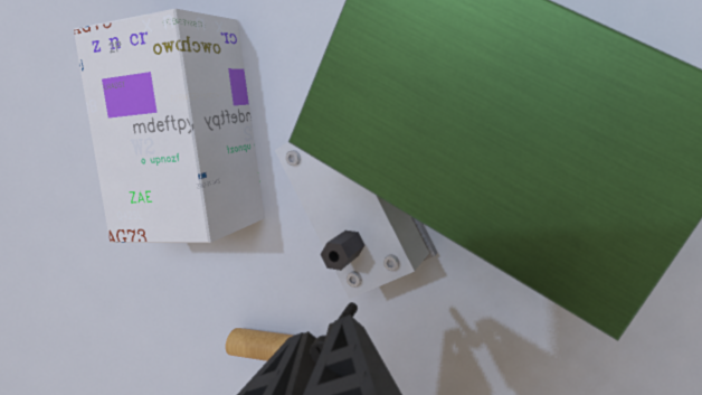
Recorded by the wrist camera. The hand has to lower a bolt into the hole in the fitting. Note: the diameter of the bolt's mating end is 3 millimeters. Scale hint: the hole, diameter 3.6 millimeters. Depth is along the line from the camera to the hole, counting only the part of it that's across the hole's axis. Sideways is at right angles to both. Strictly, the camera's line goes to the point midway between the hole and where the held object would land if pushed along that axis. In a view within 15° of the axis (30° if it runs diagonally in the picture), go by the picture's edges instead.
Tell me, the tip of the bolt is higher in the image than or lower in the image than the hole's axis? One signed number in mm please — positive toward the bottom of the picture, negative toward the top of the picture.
13.9
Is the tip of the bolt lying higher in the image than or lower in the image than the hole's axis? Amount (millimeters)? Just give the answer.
13.9 mm lower
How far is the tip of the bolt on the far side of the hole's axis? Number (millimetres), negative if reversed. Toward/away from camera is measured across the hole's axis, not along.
-7.0
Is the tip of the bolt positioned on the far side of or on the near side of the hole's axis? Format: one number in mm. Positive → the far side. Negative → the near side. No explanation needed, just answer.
-7.0
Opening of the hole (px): [333, 256]
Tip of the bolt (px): [352, 307]
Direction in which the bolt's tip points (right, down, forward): [0.18, -0.15, 0.97]
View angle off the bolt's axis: 35.2°
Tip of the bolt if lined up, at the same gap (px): [302, 280]
